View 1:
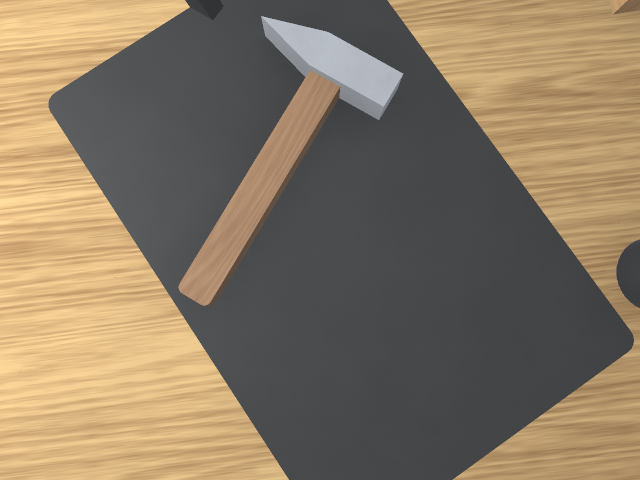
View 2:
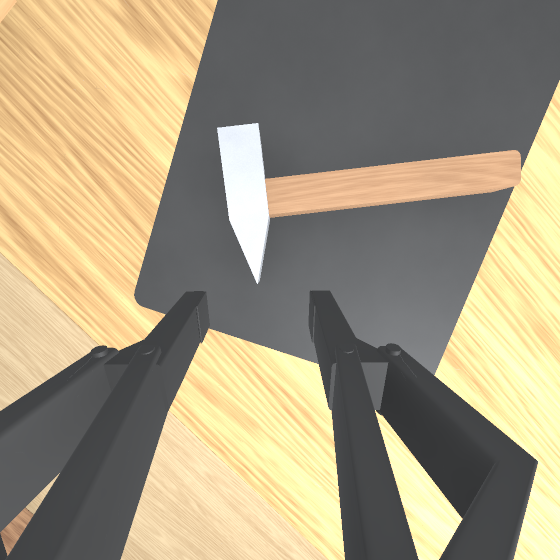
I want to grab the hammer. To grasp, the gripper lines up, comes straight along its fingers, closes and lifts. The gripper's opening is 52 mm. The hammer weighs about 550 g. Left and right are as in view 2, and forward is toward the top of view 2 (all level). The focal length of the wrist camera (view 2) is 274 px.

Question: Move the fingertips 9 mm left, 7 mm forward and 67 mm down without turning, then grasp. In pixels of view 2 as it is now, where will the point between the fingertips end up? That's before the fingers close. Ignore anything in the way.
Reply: (253, 280)

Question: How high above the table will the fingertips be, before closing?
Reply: 15 mm

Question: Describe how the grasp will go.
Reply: It swings in the fingers, since they grip too far from its center of mass.
